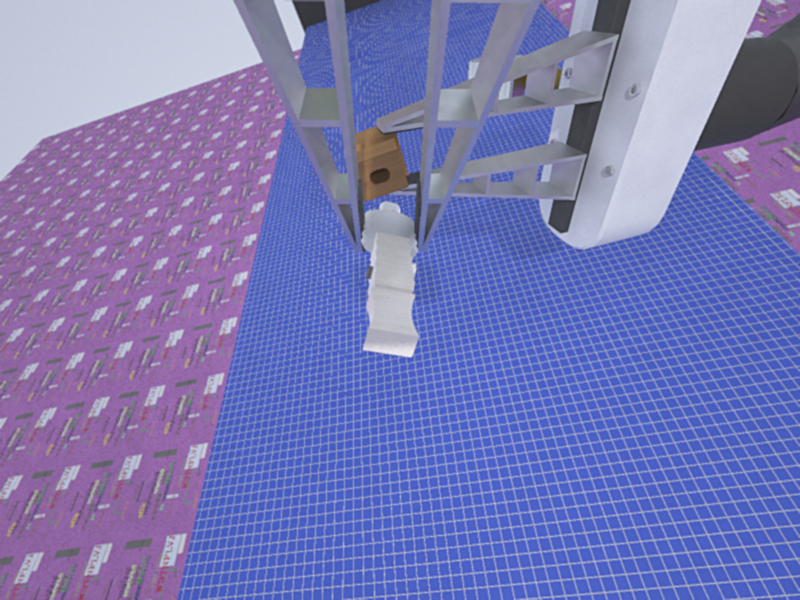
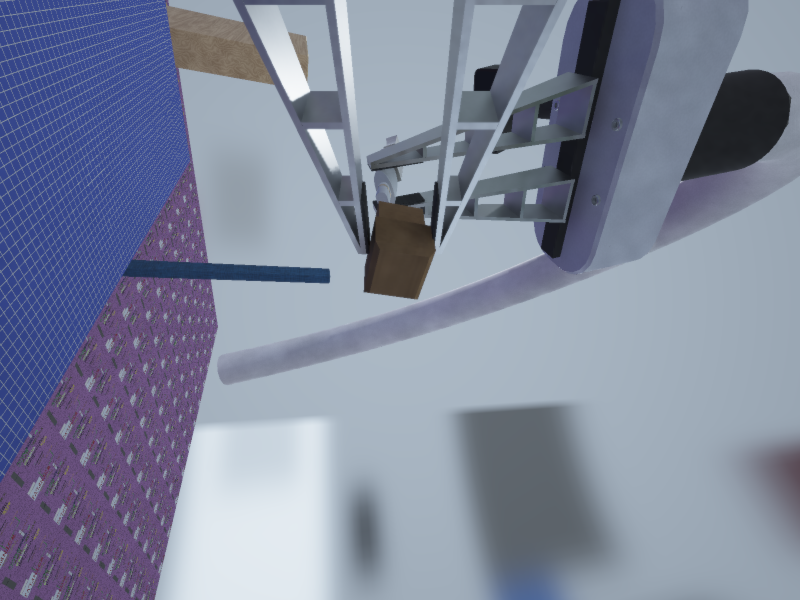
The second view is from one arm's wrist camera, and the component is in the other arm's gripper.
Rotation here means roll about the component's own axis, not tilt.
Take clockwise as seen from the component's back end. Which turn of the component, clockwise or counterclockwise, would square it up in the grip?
counterclockwise
